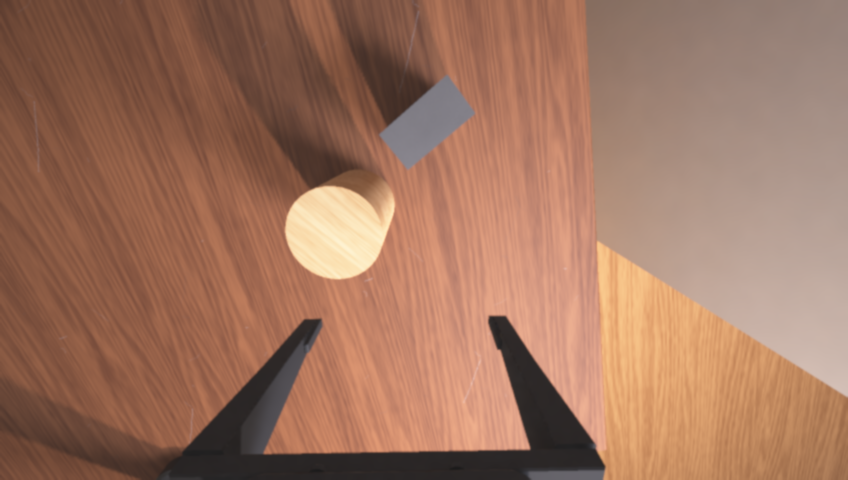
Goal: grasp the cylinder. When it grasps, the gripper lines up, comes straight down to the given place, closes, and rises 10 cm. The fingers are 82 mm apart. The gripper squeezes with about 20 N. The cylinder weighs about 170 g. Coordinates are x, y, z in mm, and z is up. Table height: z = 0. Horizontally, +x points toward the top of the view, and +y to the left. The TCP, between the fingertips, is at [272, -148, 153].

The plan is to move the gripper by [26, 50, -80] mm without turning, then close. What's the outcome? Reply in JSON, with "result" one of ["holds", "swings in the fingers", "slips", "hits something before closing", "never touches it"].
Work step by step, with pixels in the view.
Open fingertips: [280, 227] and [397, 225]
Their height above the table: 73 mm
Way in: clear.
The fingers overlap it by 23 mm from their tips.
Width at the pads: 60 mm
Once gripped, the pads press on it head-on.
Weight: about 170 g
Center of mass: [349, 216], 2 mm horizontally from the middle of where it's gripped
The pads can hold that.
Answer: {"result": "holds"}
